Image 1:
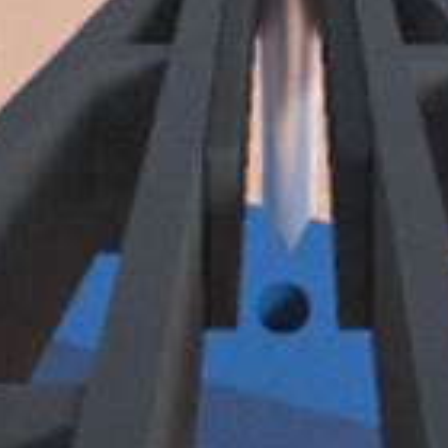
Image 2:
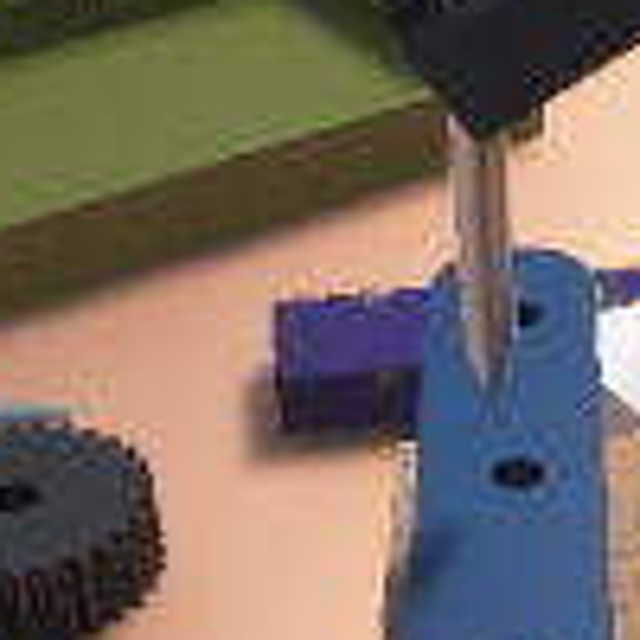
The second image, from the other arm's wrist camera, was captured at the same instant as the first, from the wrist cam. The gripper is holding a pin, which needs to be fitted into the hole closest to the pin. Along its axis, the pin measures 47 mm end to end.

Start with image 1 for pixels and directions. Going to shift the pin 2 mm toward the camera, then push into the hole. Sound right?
Yes. It's already straight, so go ahead.
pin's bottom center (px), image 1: (287, 247)
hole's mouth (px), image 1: (283, 307)
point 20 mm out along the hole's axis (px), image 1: (282, 179)
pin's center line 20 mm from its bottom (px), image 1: (287, 108)
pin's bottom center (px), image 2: (493, 406)
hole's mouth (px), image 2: (517, 473)
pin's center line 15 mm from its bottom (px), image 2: (484, 250)
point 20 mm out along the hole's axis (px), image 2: (507, 270)
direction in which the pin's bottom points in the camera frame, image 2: [0.03, 0.80, 0.60]
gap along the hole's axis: 7 mm
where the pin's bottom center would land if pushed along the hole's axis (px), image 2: (497, 474)
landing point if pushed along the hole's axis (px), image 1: (287, 289)
